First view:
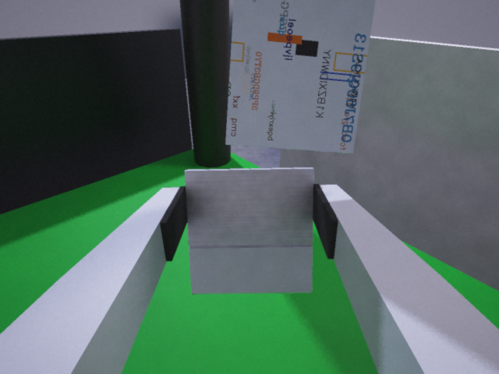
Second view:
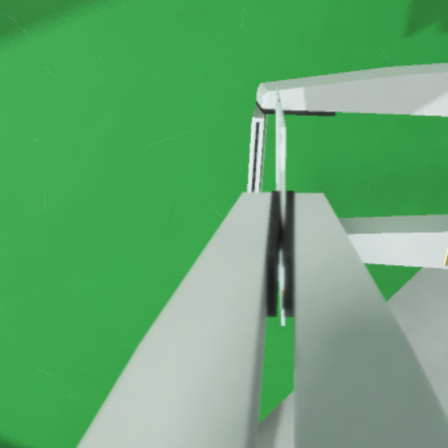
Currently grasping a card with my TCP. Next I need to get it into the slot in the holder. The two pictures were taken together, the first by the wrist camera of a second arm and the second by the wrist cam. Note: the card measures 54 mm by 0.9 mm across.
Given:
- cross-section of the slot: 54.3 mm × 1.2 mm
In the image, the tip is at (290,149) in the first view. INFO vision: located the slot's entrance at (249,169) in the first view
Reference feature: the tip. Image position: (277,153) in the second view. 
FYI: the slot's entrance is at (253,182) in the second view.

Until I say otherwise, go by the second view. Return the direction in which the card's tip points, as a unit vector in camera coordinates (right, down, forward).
[-0.05, -0.34, 0.94]

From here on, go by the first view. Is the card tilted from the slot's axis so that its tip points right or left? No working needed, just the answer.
Left

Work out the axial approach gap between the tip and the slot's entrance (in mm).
9

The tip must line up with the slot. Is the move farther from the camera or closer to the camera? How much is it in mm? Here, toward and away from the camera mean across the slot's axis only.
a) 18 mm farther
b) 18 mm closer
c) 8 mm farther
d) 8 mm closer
c

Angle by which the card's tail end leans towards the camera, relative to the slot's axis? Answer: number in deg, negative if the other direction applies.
+2.0

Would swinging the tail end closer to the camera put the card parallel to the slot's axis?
No

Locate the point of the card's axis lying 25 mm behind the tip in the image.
(296,86)

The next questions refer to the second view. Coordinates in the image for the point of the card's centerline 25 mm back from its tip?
(278,169)

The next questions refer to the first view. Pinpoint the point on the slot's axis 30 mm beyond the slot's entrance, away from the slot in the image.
(247,100)

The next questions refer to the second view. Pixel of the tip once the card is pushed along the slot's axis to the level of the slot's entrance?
(277,146)

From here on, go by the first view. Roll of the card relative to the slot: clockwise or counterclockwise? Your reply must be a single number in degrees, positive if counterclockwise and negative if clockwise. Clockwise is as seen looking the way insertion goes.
+5.0

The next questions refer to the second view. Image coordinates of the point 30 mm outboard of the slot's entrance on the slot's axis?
(248,211)

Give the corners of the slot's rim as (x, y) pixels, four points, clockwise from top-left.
(256,124), (259,125), (251,233), (248,233)

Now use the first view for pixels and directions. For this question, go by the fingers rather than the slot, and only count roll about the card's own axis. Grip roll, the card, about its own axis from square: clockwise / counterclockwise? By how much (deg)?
0.1° counterclockwise

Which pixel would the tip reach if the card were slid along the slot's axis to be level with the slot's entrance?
(290,170)
